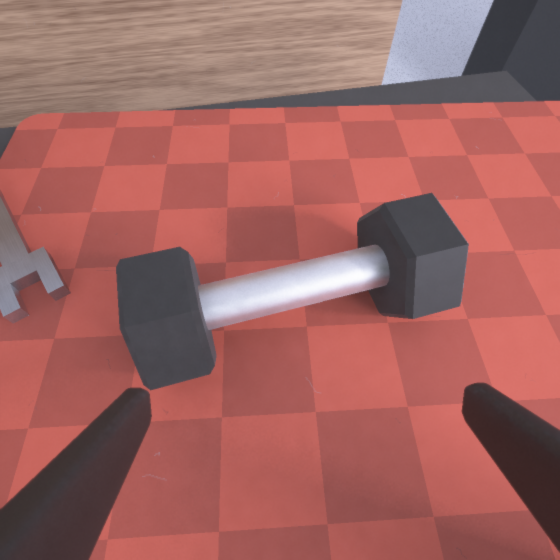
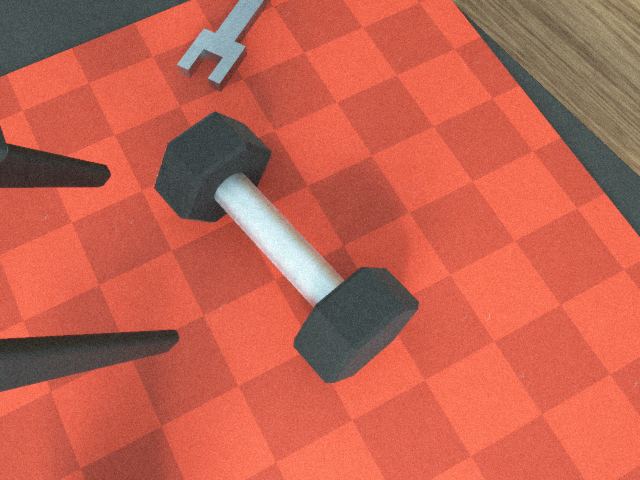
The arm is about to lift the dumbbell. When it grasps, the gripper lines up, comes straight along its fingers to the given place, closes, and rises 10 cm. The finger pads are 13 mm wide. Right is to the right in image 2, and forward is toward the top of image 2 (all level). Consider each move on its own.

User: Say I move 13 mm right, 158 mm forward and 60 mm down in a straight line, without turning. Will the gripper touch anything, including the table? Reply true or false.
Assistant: true

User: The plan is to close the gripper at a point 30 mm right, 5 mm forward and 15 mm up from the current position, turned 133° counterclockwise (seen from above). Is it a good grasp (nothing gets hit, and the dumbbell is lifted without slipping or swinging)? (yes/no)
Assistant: no
